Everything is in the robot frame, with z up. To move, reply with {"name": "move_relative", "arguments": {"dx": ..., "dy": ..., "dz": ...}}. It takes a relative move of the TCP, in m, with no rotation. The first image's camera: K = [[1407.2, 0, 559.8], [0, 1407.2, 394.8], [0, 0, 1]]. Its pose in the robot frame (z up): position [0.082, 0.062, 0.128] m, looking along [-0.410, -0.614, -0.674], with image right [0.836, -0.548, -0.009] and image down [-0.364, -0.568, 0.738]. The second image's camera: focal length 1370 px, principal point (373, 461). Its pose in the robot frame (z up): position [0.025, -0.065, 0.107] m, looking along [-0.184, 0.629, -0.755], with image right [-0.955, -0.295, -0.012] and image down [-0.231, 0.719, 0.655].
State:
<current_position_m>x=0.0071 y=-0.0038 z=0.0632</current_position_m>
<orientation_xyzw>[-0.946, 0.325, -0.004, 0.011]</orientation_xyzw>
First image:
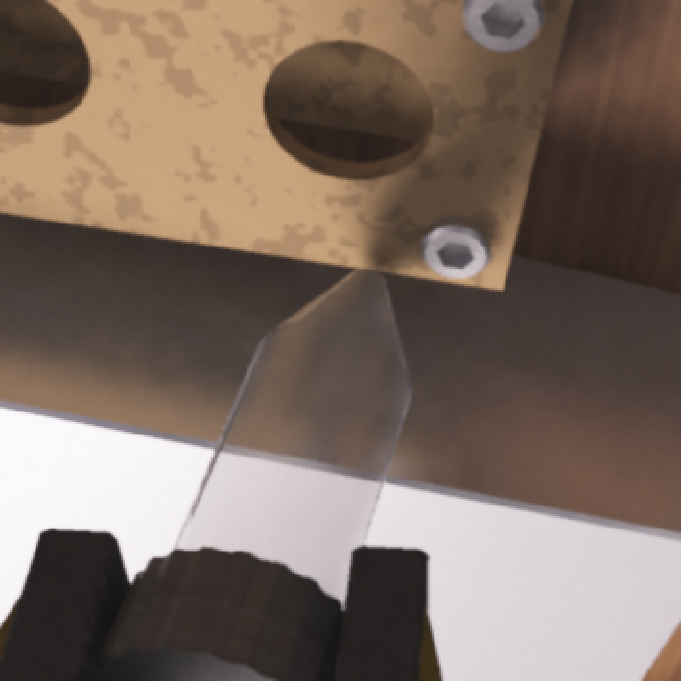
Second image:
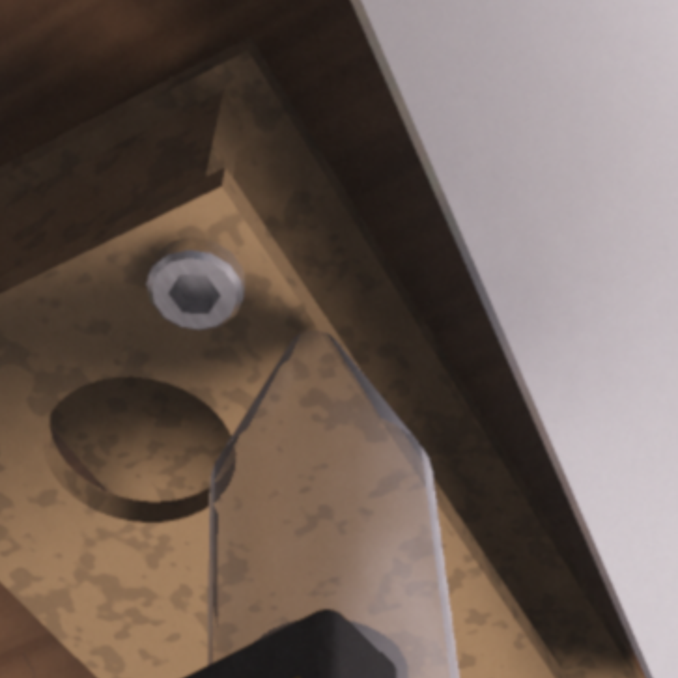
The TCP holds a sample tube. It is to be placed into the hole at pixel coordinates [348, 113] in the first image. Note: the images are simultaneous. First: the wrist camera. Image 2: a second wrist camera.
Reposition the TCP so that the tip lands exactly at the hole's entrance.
{"name": "move_relative", "arguments": {"dx": 0.0101, "dy": 0.0157, "dz": -0.0022}}
